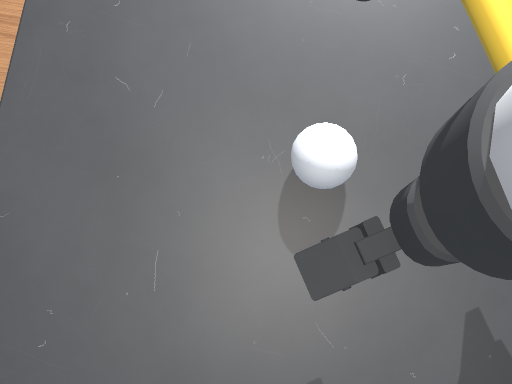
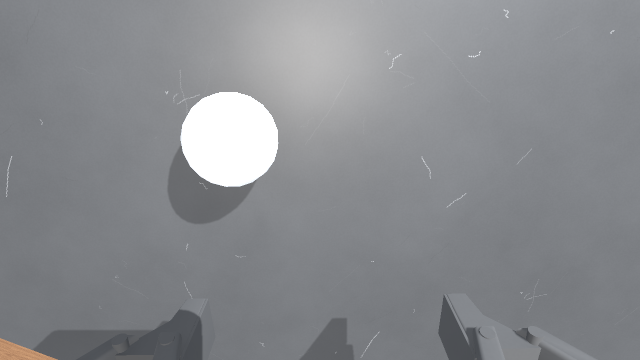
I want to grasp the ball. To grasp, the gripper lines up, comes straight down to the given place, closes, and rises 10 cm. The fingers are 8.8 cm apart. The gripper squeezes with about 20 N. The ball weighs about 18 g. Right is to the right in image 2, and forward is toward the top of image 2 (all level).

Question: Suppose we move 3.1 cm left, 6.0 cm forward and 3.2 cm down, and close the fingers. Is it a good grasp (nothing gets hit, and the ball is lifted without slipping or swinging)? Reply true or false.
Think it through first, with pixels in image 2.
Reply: Open fingertips: (141, 145) and (357, 140)
Their height above the table: 2.3 cm
Way in: clear.
The fingers overlap it by 1.5 cm from their tips.
Width at the pads: 3.6 cm
Once gripped, the pads press on it about 10° from head-on.
Weight: about 18 g
Center of mass: (231, 140), 0.1 cm horizontally from the middle of where it's gripped
The pads can hold that.
Answer: true

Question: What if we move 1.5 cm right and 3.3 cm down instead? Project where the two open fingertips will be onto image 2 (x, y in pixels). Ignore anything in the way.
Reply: (264, 265) and (449, 261)
